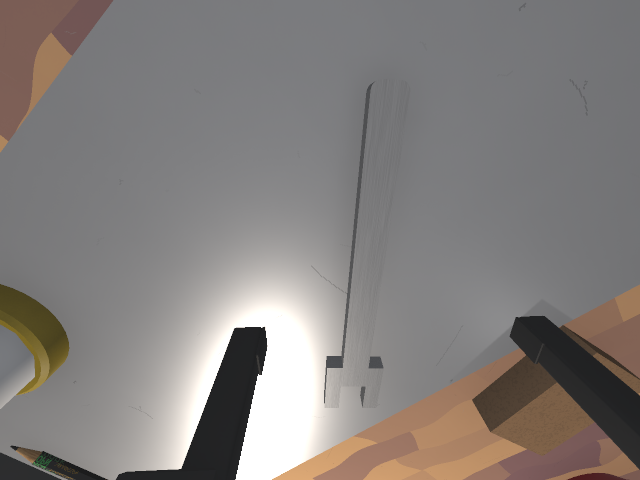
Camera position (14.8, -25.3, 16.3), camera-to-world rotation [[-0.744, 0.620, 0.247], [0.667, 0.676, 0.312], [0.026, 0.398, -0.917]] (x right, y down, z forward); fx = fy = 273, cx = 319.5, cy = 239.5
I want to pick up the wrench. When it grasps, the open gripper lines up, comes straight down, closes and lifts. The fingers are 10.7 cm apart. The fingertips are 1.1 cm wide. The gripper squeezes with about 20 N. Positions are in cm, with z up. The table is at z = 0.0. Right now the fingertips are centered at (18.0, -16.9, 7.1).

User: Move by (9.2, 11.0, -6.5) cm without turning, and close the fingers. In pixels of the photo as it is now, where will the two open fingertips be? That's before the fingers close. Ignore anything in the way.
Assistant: (297, 410) and (420, 405)

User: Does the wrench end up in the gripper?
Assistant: No.
